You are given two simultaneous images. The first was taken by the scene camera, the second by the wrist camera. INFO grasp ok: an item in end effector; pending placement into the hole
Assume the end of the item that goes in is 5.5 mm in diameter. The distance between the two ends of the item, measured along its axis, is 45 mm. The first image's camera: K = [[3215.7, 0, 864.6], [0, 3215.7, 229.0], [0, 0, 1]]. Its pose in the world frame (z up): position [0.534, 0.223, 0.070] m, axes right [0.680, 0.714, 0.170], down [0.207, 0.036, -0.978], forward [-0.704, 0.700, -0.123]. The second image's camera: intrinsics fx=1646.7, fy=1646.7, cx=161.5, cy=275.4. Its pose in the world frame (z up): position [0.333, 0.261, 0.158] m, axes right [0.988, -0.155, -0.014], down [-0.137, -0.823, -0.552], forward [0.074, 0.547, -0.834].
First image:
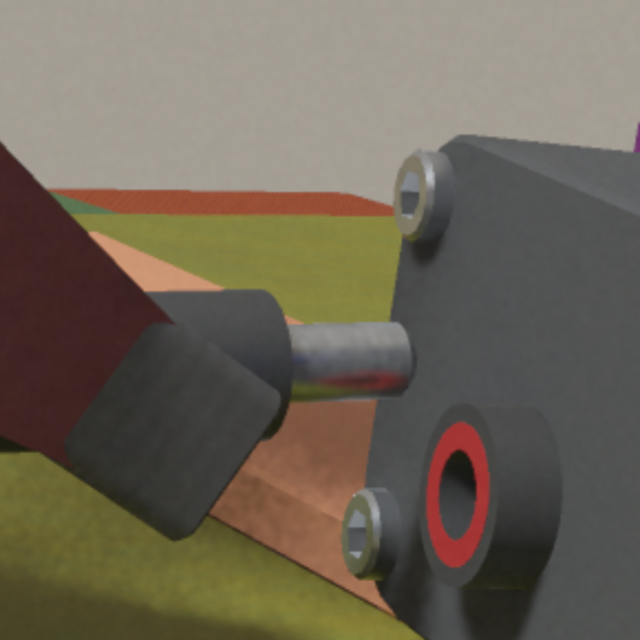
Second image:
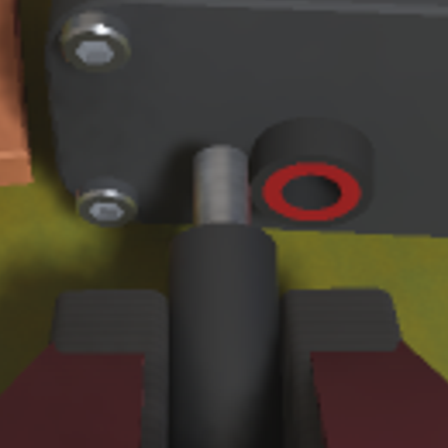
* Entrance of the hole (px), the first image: [457, 494]
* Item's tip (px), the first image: [404, 360]
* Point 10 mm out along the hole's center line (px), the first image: [322, 489]
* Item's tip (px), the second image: [220, 154]
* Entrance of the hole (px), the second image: [311, 192]
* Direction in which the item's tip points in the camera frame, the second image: [0.00, -0.87, 0.49]
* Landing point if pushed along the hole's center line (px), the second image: [221, 145]
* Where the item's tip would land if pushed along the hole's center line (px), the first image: [420, 361]
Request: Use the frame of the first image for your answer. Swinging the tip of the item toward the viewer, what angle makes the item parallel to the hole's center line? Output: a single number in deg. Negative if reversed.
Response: +3
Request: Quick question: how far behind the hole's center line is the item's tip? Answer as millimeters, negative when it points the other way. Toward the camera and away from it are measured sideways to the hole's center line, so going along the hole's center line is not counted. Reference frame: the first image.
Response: +8
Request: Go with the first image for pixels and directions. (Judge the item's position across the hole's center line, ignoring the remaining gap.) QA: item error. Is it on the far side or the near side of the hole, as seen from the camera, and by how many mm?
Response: Far side, 8 mm
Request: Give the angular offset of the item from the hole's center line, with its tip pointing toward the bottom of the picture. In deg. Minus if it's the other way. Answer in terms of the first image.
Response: -5
